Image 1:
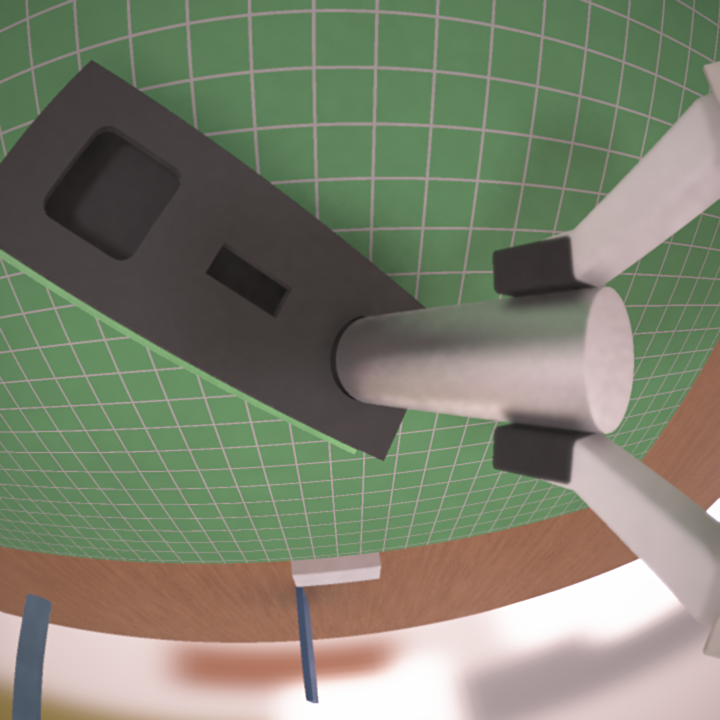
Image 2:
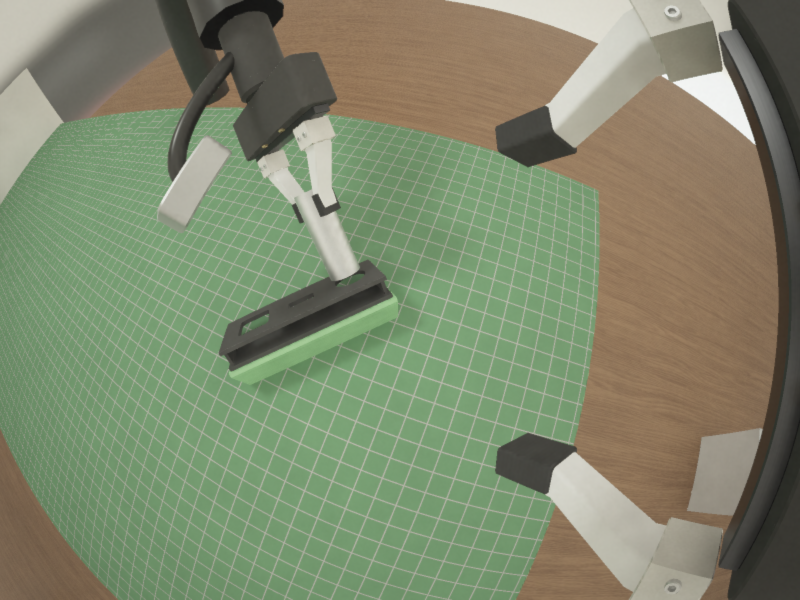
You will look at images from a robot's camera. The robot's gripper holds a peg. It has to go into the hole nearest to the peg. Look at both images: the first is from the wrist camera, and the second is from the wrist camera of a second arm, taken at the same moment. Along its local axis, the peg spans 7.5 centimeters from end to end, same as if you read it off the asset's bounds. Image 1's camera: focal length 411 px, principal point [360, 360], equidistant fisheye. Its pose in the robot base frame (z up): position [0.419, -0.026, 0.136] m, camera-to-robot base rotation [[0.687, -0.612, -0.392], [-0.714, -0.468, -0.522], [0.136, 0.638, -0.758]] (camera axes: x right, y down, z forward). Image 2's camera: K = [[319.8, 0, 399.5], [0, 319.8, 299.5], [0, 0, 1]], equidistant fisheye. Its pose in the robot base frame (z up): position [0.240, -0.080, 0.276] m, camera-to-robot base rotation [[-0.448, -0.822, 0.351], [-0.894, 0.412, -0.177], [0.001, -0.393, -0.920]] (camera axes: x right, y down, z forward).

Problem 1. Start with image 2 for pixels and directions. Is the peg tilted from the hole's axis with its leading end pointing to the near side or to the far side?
near side

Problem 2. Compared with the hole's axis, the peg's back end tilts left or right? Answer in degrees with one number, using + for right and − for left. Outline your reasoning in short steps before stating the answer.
Leading end at [345, 273]
50 mm back along its center line: [321, 218]
If it were straight, that would be at [323, 218]
The difference has a component of 2.1 px left
At about 1.25 px/mm, that's 2.1 / 1.25 = 1.7 mm
Its back end leans asin(1.7 / 50) = 2° that way, so its leading end points right
So: -2

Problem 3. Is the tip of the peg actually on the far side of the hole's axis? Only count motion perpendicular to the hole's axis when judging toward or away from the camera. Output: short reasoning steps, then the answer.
Image 2: leading end at [345, 273], hole at [349, 278]
Image 1: leading end at [373, 360], hole at [367, 358]
Let g be the gap along the axis, d the offset away from image 2's camera, and s the offset to the right in image 2
s ≈ -2.0 mm
In image 2 it looks 5.4 mm out along the axis: 0.94 g + 0.34 d = 5.4
In image 1 it looks 0.2 mm across the axis (down is positive): -0.89 d + 0.45 s = 0.2
Solving: g = 6.2 mm, d = -1.2 mm
So: no
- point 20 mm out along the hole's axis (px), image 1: [407, 363]
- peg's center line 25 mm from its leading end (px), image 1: [429, 360]
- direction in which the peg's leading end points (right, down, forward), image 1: [-0.56, 0.00, 0.83]
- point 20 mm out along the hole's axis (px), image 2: [341, 257]
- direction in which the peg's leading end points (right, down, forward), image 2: [0.34, 0.85, 0.40]
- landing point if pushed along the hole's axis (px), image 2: [347, 279]
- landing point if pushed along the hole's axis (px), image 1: [361, 358]
